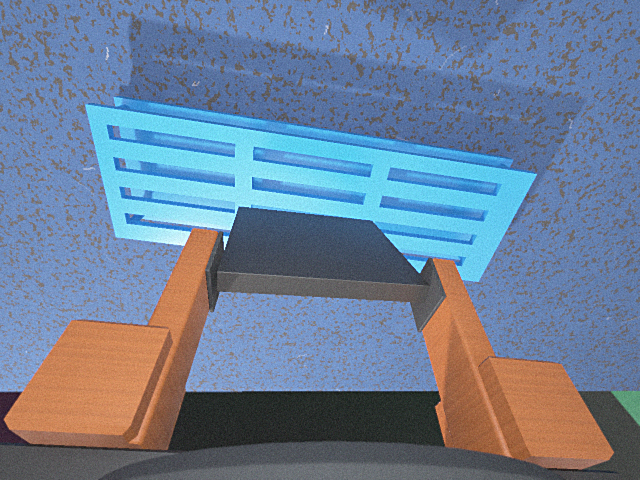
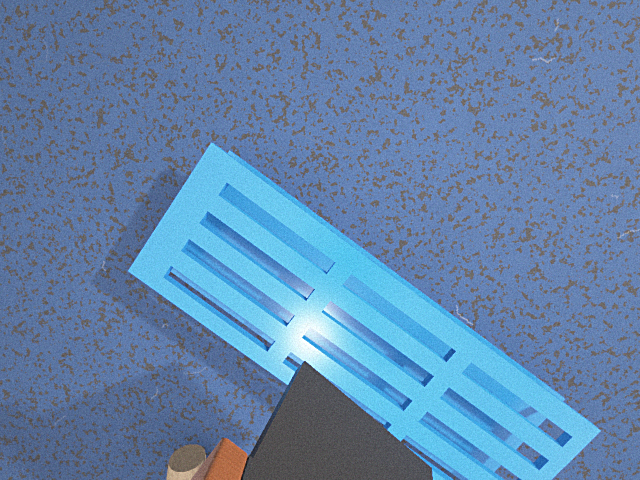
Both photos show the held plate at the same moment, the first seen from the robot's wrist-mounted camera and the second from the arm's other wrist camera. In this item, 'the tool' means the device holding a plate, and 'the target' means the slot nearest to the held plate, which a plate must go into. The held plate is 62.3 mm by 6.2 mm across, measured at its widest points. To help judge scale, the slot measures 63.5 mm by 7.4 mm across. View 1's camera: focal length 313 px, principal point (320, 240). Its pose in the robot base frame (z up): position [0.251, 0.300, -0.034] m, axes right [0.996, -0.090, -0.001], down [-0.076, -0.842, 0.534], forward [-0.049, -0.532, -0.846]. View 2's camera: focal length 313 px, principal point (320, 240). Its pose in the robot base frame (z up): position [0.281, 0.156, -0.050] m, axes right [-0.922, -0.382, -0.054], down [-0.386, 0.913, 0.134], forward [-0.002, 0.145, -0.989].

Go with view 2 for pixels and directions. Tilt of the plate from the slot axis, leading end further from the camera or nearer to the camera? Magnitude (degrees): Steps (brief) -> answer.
Leading end at (362, 417)
20 mm back along its center line: (354, 462)
If it were straight, that would be at (367, 459)
The difference has a component of 2.8 px further from the camera
At about 2.75 px/mm, that's 2.8 / 2.75 = 1.0 mm
Its rear end leans asin(1.0 / 20) = 3° that way, so its leading end points nearer to the camera
Final answer: Nearer, 3°

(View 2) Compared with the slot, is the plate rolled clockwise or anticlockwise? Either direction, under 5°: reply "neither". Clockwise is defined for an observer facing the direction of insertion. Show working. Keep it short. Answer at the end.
Across its leading end, its midline runs from (300, 364) to (426, 471)
Matched to the slot, that would run from (299, 365) to (427, 470)
So it's rolled about 1° clockwise
Final answer: neither

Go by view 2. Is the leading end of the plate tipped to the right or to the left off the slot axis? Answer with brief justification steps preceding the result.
Leading end at (362, 417)
20 mm back along its center line: (354, 462)
If it were straight, that would be at (367, 459)
The difference has a component of 12.8 px to the left
At about 3.05 px/mm, that's 12.8 / 3.05 = 4.2 mm
Its rear end leans asin(4.2 / 20) = 12° that way, so its leading end points to the right
Final answer: Right

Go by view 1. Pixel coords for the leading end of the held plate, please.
(307, 219)

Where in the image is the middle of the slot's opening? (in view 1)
(309, 191)

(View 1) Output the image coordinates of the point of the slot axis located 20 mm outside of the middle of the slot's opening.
(307, 207)

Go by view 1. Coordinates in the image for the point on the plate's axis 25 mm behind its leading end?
(313, 240)

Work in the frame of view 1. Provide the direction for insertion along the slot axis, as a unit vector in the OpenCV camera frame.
[0.00, -0.53, 0.85]

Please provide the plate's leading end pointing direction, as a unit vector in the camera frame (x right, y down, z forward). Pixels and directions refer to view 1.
[-0.14, -0.38, 0.91]

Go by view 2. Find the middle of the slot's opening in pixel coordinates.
(357, 369)

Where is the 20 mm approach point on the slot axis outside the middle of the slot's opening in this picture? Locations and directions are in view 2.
(360, 394)

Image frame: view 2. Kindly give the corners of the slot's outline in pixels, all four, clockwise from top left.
(310, 326), (412, 400), (403, 411), (301, 337)

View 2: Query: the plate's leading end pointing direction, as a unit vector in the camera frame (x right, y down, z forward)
[0.25, -0.21, 0.94]

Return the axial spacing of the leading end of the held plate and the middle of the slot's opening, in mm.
33.8 mm

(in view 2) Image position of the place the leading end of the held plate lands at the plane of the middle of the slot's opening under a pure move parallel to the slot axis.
(356, 369)

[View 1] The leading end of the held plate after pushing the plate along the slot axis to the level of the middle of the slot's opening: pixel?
(309, 190)

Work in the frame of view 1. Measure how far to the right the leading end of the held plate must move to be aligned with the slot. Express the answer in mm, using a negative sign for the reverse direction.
0.0
